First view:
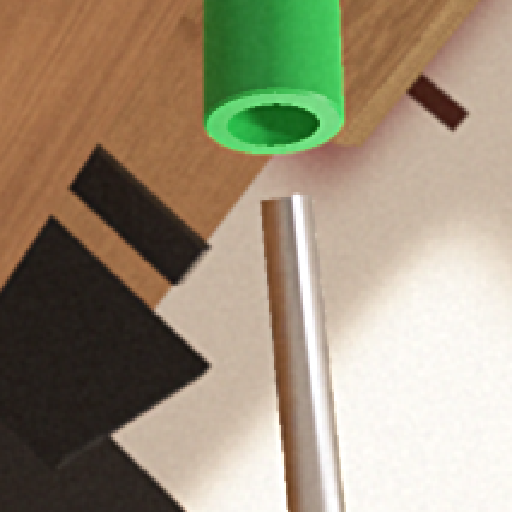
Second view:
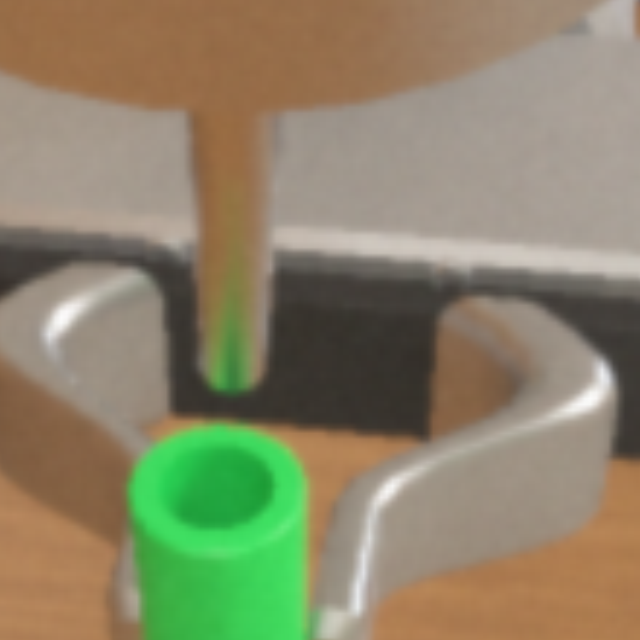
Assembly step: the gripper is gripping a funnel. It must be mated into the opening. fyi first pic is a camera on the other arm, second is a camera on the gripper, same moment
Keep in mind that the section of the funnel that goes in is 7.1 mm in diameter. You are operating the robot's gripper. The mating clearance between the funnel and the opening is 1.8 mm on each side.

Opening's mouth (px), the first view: [273, 126]
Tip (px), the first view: [286, 197]
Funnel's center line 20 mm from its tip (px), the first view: [303, 379]
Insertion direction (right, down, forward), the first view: [-0.01, -0.98, 0.21]
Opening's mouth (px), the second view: [216, 486]
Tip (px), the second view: [233, 362]
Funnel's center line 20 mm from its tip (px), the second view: [234, 249]
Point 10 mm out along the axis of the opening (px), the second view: [212, 408]
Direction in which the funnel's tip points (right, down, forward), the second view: [0.02, 0.30, 0.95]
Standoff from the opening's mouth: 11 mm
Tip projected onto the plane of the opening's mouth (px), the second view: [236, 448]
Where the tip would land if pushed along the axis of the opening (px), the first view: [284, 105]
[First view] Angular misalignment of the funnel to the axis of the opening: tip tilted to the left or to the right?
Left
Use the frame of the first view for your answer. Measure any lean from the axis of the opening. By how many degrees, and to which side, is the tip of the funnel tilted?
4° to the left
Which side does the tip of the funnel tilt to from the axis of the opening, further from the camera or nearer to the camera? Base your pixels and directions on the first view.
Nearer
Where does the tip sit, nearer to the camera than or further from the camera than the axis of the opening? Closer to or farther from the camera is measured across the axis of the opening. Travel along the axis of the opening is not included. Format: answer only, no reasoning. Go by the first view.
Nearer
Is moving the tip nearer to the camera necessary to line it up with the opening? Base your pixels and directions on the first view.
No
